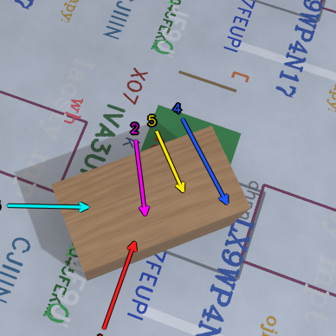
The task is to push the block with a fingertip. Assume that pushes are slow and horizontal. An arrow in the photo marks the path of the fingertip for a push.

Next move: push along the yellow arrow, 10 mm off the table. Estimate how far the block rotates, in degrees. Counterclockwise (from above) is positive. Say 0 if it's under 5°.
-28
